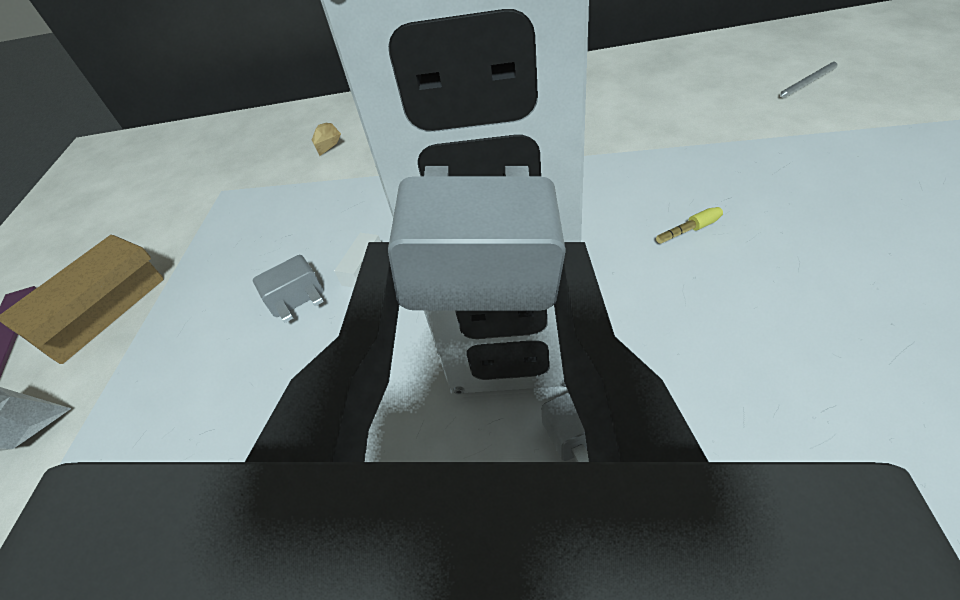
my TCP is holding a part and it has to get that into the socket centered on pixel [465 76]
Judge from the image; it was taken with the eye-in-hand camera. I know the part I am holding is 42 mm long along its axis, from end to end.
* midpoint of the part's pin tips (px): (476, 170)
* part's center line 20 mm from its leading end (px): (476, 217)
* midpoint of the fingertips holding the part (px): (476, 268)
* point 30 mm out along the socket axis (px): (464, 130)
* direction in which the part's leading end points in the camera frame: [0.00, -0.75, 0.66]
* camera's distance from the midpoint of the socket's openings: 16.0 cm
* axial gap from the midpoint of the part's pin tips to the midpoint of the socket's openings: 26.2 mm
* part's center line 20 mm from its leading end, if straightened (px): (476, 217)
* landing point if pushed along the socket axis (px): (476, 121)
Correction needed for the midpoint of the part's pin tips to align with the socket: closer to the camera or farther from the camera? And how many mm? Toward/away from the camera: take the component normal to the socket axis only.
14.5 mm closer
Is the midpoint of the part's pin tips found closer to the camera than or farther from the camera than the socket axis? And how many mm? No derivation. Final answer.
14.5 mm farther
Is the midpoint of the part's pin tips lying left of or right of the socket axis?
right
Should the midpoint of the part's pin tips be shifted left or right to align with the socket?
left
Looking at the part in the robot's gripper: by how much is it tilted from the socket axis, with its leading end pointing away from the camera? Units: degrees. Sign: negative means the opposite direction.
0
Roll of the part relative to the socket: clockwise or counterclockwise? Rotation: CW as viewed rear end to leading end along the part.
clockwise
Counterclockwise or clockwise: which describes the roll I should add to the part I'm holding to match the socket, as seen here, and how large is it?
Counterclockwise, 8°.
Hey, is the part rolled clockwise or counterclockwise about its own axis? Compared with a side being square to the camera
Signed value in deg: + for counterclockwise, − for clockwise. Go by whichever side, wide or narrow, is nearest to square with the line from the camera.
0
